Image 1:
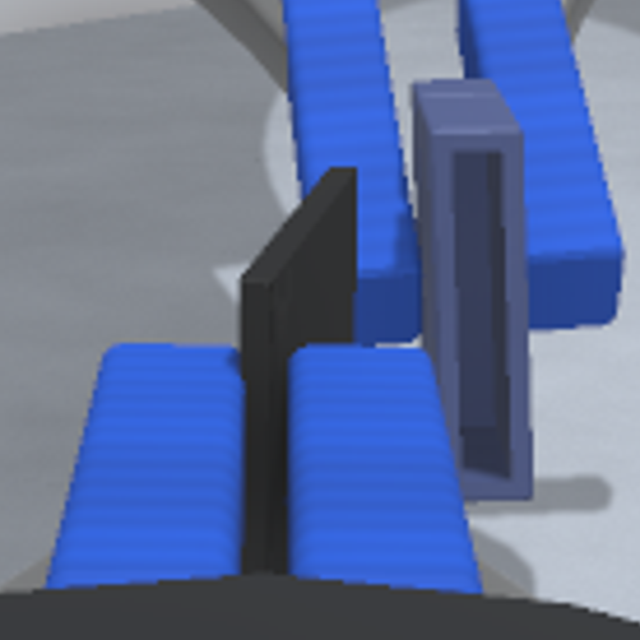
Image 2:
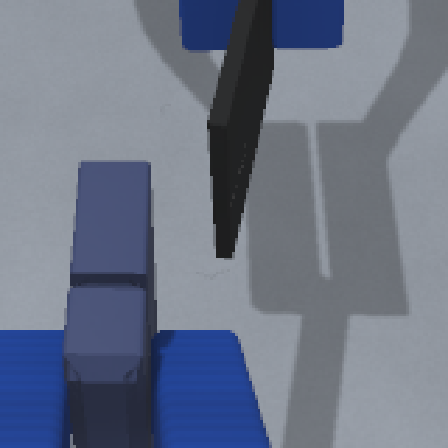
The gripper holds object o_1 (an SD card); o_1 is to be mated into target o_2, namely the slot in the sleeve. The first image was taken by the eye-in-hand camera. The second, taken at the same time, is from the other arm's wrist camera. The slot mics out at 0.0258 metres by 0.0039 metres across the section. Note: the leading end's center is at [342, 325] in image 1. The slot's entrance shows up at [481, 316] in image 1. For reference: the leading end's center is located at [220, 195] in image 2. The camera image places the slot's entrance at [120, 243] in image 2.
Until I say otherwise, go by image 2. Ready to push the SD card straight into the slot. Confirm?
No. Tilt the SD card's rear end 11 degrees left, pivoting on its leading end. Roll it 3 degrees counterclockwise, as seen from its rear end. Move the SD card 11.0 mm left and 1.6 mm farther from the camera. Then slide it straight in.
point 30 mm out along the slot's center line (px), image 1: [526, 449]
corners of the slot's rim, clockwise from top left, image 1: [451, 151], [501, 149], [512, 480], [461, 482]
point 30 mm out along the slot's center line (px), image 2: [131, 46]
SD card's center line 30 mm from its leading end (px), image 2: [263, 12]
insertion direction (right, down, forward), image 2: [-0.05, 0.65, -0.76]
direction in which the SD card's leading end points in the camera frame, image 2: [-0.25, 0.63, -0.73]
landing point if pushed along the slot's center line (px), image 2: [221, 238]
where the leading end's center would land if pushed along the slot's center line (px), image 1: [339, 304]
